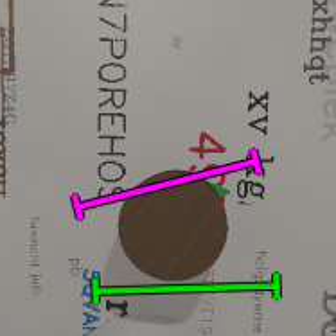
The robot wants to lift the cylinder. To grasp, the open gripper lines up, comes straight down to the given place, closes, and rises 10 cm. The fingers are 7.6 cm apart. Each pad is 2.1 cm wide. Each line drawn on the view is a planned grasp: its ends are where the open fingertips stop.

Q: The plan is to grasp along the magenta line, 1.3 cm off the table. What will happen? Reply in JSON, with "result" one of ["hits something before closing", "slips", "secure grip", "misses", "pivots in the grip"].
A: {"result": "secure grip"}
